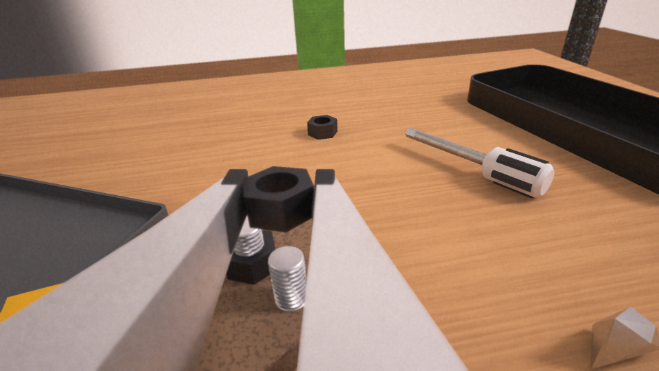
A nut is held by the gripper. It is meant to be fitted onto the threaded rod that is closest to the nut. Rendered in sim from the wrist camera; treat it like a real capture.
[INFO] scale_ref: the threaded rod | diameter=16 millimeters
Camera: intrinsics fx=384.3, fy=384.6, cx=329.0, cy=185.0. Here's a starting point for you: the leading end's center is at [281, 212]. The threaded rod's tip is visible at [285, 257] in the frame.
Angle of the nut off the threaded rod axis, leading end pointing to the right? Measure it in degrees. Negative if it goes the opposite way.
0
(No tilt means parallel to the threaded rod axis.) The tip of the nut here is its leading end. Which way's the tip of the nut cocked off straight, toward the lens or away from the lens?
Toward
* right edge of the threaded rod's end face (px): [302, 254]
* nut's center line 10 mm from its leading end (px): [278, 190]
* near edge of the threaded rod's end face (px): [287, 269]
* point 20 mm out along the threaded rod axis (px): [280, 220]
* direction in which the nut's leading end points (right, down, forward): [0.06, 0.88, 0.48]
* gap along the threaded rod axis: 24.7 mm
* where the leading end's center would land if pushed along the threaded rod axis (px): [287, 258]
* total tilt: 4 degrees
